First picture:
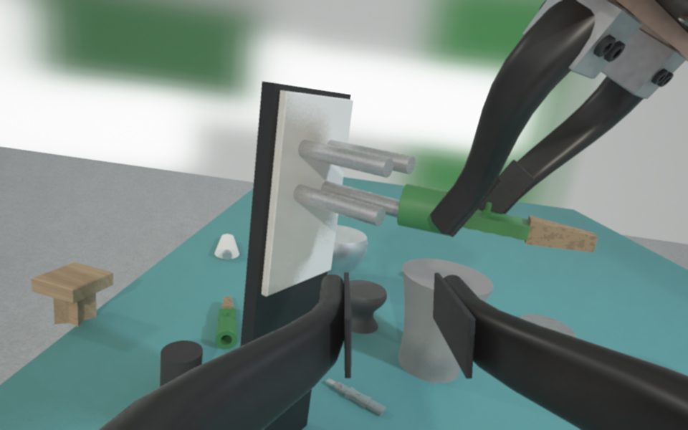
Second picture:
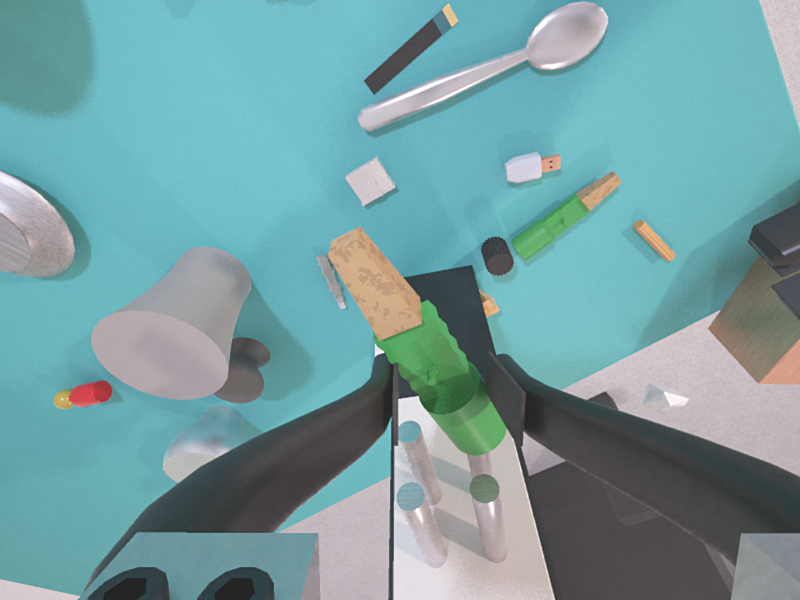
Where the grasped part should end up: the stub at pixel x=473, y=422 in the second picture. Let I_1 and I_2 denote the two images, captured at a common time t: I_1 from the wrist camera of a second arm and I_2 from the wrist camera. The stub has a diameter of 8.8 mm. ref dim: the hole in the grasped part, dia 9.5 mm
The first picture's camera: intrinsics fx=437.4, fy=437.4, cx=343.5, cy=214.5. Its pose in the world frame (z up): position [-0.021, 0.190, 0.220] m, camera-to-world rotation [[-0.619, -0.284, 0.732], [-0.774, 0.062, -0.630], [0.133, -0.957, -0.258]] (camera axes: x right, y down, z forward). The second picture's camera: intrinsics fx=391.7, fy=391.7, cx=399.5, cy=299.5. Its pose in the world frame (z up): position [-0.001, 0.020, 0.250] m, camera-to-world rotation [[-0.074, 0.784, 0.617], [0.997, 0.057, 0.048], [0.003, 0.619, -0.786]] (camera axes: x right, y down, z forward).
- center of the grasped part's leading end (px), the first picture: (402, 204)
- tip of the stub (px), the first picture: (380, 217)
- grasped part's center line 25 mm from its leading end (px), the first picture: (461, 216)
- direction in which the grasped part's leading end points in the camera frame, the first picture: [-0.94, -0.20, 0.28]
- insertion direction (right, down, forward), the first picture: [-0.82, -0.25, 0.52]
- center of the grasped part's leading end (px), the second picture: (478, 427)
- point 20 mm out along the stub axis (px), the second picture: (466, 385)
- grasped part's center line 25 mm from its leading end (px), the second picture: (445, 381)
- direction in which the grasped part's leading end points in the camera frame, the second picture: [0.48, 0.69, 0.55]
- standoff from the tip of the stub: 10.2 mm
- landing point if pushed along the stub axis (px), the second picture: (481, 445)
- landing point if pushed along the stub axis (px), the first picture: (381, 198)

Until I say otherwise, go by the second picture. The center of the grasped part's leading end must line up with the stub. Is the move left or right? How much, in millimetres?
1.5 mm left

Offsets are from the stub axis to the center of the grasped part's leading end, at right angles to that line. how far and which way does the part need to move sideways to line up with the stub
1.5 mm left

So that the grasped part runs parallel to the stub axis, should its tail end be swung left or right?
right

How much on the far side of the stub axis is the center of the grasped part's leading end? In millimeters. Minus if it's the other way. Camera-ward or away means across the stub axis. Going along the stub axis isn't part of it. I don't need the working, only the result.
-8.6

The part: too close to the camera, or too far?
Too close

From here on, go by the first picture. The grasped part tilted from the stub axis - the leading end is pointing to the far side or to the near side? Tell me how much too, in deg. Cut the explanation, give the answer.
15° to the near side

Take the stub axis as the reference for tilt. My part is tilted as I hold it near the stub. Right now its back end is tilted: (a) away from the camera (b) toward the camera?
a
